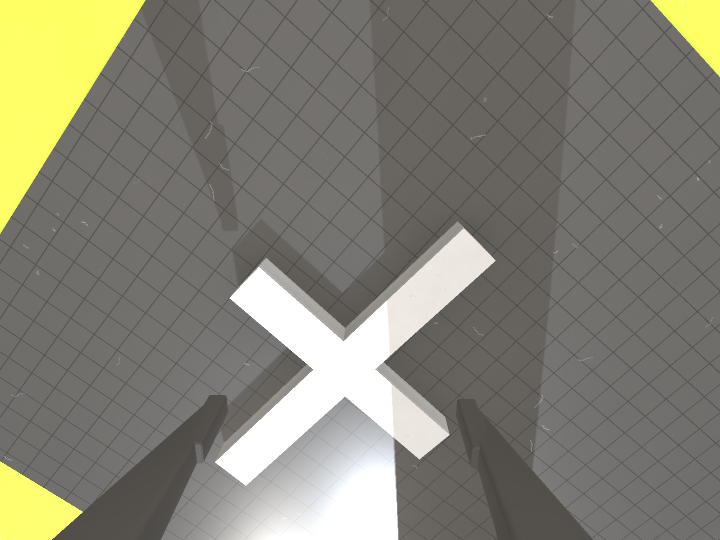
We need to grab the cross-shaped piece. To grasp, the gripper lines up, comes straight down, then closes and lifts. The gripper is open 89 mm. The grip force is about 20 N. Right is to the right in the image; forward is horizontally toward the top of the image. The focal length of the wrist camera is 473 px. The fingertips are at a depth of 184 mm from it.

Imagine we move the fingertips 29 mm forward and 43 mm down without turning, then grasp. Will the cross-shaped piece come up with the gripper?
No
